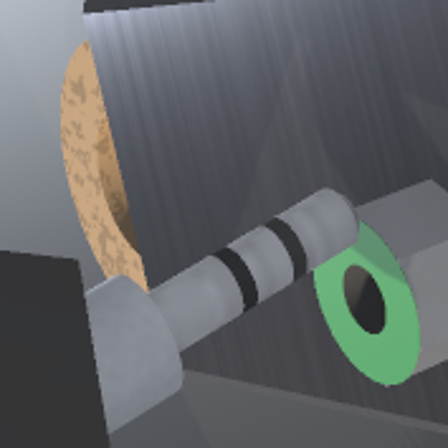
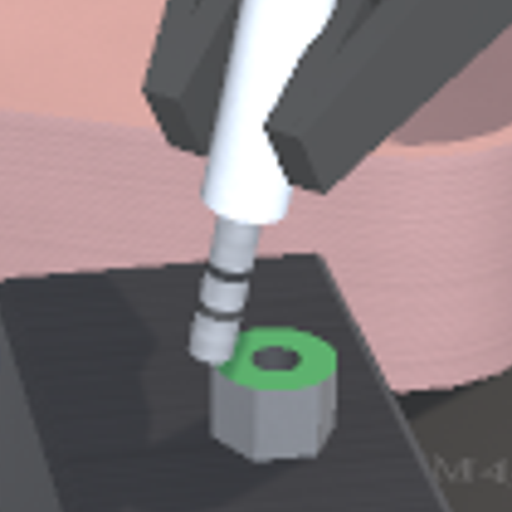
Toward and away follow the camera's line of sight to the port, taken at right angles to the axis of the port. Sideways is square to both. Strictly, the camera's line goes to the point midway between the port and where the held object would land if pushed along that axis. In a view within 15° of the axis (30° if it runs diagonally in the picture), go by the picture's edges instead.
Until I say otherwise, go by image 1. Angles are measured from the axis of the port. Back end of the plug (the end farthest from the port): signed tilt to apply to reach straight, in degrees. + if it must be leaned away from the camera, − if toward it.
-5°
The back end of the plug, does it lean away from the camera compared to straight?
Yes
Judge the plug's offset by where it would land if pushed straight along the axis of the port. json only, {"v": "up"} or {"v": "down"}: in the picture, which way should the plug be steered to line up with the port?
{"v": "down"}
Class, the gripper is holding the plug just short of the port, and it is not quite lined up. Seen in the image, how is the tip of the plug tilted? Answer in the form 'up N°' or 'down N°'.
up 9°
